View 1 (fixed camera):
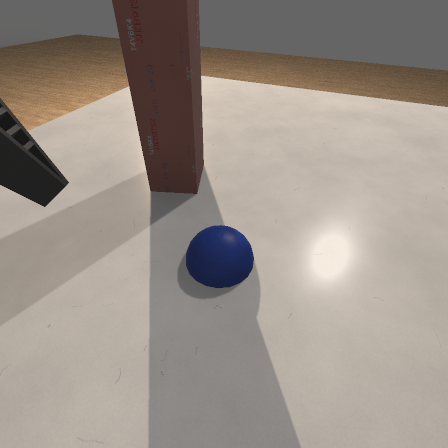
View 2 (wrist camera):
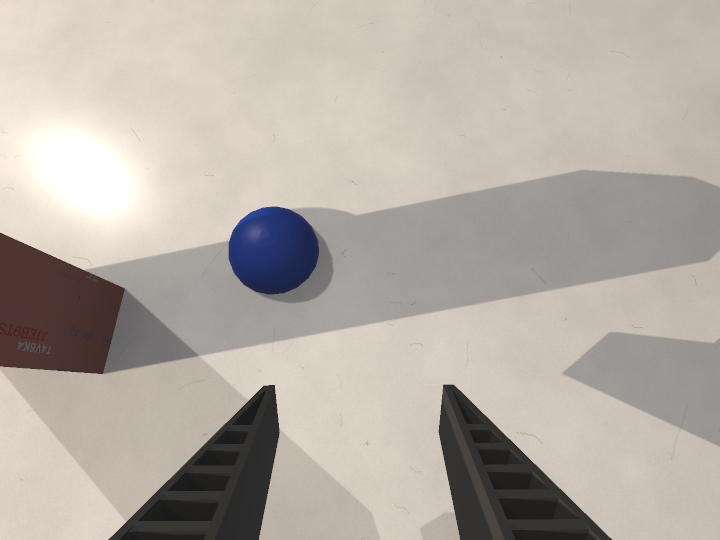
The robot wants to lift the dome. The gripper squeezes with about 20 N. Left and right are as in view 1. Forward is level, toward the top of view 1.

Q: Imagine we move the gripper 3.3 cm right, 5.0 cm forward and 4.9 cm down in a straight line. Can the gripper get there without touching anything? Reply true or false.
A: true
